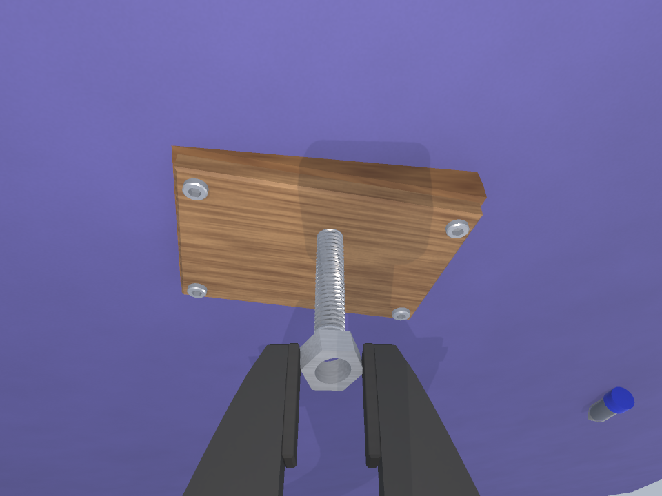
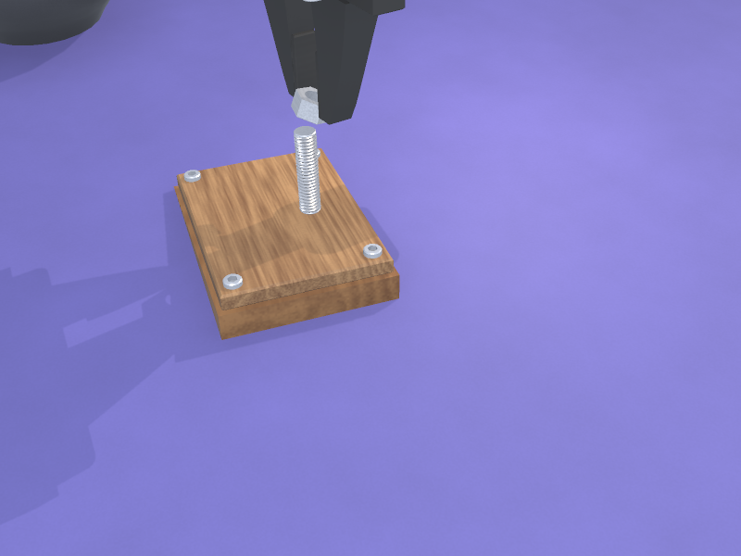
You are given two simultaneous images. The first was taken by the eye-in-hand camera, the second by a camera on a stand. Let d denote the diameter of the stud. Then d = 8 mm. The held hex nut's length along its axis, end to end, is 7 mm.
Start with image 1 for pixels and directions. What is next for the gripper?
Swing the held hex nut's rear end 8 degrees to the left and 18 degrees further from the camera, pivoting on its leading end. Shift the held hex nut 2.8 mm further from the camera. Then slide it straight on.

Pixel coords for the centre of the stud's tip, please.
(329,334)

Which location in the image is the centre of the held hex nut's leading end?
(329,349)

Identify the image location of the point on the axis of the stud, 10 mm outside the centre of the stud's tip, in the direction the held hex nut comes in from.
(329,372)

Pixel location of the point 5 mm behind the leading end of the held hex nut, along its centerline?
(332,365)

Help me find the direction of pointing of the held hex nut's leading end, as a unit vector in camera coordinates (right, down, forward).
[-0.14, -0.54, 0.83]

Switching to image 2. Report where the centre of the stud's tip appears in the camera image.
(304,130)

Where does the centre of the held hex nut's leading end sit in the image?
(310,114)

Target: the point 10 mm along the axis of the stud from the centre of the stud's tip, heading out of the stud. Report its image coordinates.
(303,104)

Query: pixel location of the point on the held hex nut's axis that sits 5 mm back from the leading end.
(315,101)

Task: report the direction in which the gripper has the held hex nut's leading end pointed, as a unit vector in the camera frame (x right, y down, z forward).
[-0.31, 0.79, 0.53]

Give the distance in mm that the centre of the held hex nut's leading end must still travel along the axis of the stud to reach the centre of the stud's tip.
5.3 mm

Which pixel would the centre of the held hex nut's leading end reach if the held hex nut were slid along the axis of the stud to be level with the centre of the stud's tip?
(311,128)

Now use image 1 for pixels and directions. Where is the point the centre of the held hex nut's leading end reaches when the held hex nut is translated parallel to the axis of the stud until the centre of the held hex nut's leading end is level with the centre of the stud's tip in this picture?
(329,329)
